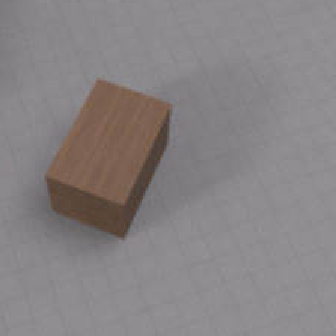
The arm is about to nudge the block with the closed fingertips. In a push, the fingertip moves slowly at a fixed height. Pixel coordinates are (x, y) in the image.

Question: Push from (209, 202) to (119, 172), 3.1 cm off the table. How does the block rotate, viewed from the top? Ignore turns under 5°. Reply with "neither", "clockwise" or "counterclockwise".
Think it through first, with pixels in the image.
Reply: In the image, it goes mostly left.
The center of mass is at (111, 158). Projected to the push's height, it's at (110, 148).
The push's line passes below the center of mass.
Pushing left, below the center of mass, turns it clockwise.
Answer: clockwise
